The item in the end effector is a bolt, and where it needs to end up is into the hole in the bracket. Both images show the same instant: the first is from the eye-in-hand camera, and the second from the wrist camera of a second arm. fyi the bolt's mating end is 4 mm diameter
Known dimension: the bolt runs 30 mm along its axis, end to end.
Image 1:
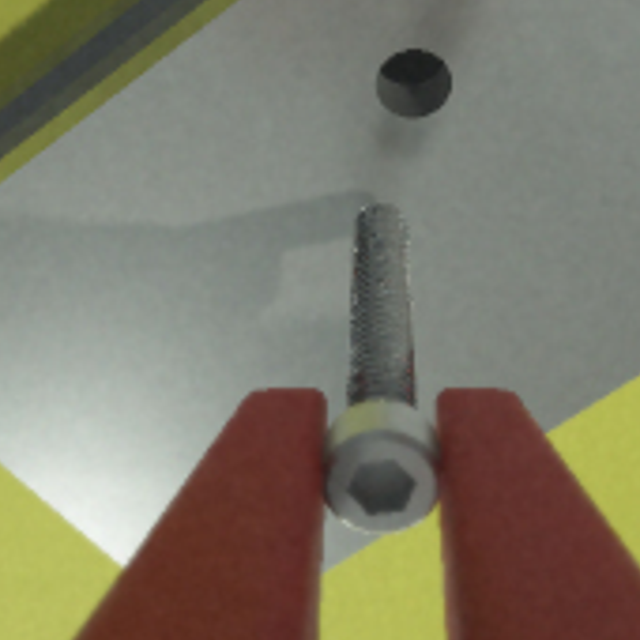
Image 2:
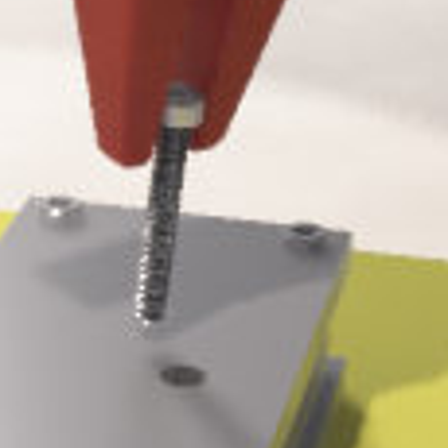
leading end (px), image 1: (380, 226)
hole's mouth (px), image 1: (413, 84)
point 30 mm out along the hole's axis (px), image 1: (446, 350)
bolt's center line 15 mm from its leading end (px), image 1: (380, 335)
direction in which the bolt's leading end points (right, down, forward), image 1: [0.01, -0.29, 0.96]
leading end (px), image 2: (148, 316)
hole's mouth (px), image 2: (183, 376)
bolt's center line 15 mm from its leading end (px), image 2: (163, 205)
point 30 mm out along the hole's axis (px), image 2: (190, 137)
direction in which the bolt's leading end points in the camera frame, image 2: [-0.12, 0.91, 0.40]
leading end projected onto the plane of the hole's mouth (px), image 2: (148, 340)
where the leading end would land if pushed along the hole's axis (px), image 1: (379, 202)
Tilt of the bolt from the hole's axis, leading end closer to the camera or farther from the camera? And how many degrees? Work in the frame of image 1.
7° farther
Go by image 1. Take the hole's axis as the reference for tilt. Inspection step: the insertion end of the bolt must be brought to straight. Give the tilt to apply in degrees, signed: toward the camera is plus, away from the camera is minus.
7°
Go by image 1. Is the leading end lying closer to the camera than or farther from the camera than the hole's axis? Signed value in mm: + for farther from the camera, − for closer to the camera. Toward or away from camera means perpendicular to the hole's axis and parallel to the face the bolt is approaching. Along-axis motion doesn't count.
9.4
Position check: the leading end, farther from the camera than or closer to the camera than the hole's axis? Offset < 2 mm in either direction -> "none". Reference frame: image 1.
farther
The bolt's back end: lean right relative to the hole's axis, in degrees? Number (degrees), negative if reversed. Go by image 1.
-1
